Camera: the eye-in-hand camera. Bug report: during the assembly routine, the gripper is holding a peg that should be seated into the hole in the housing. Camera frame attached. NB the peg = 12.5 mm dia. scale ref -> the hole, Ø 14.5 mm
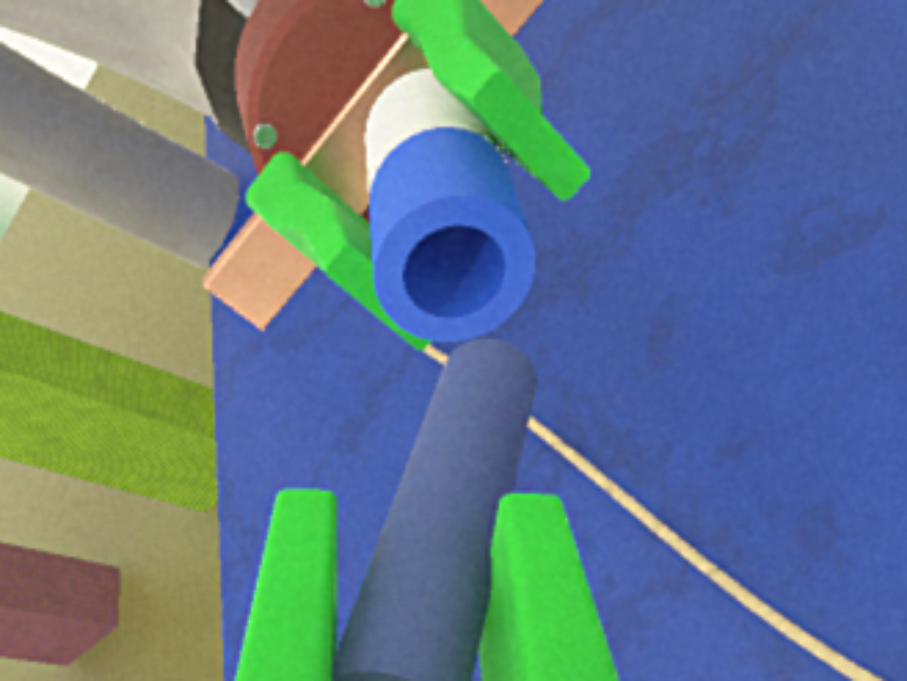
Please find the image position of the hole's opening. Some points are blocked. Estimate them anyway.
[453, 273]
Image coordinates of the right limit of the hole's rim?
[505, 260]
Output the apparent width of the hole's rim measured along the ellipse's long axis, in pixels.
104 px
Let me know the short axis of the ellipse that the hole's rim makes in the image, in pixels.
90 px
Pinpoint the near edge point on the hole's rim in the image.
[444, 227]
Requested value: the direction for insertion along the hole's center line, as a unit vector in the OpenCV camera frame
[0.00, -0.71, 0.70]
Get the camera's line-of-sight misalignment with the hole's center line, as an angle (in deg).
30°
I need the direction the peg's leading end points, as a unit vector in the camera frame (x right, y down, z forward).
[0.28, -0.64, 0.71]
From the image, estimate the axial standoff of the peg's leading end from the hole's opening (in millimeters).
17 mm
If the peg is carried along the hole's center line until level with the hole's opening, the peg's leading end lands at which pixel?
[474, 310]
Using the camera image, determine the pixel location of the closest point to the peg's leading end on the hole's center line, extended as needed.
[466, 342]
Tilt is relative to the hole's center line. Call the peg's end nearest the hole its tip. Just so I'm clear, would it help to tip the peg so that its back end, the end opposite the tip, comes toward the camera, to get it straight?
No
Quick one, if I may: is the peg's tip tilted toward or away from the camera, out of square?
Away
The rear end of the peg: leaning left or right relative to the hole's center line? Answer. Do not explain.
left
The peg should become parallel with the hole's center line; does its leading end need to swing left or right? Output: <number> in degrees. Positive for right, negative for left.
-15
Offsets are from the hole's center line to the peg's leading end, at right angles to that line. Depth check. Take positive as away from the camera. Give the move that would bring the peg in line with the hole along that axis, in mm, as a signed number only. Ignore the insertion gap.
-7
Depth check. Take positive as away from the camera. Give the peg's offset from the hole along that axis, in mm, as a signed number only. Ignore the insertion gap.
+7
